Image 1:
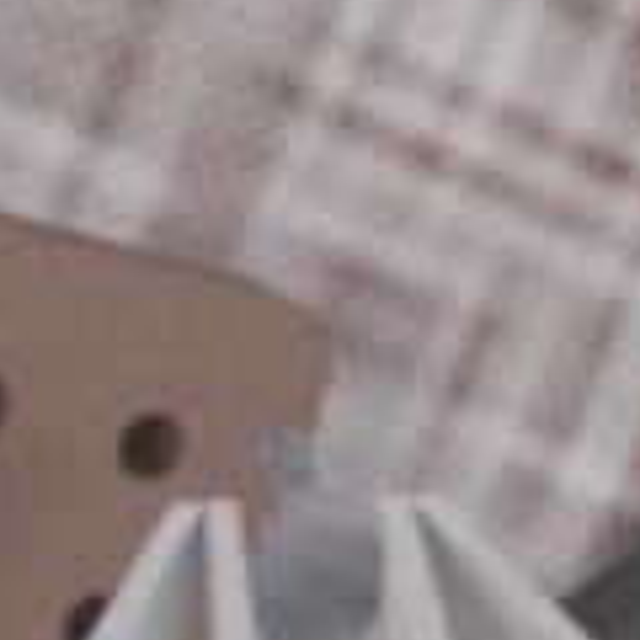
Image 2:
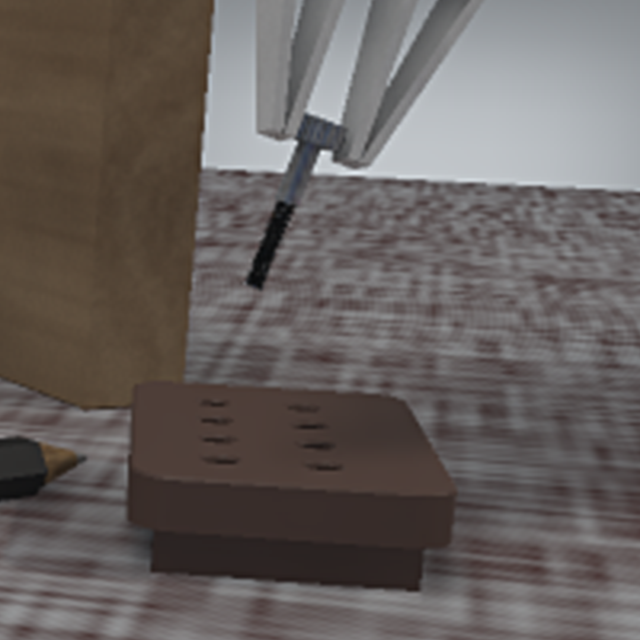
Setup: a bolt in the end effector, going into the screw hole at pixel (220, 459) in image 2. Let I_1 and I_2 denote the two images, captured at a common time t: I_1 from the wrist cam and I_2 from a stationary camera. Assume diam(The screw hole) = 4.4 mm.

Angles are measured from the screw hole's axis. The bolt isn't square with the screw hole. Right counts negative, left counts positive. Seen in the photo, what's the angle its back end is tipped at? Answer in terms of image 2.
-17°

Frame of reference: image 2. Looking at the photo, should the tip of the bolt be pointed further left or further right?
It should be pointed further right.

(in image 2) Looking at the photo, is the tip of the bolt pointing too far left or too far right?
It's pointing too far left.

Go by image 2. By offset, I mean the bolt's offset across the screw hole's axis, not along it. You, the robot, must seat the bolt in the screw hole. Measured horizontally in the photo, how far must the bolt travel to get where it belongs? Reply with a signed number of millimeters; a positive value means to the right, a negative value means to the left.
-2.1 mm

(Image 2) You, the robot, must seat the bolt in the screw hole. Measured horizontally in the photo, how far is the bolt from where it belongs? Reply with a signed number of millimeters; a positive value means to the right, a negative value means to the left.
+2.1 mm

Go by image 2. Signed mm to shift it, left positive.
2.1 mm

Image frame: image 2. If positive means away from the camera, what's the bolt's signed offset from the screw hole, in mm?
-5.7 mm

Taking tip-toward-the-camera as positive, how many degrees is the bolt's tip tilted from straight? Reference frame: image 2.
8 degrees
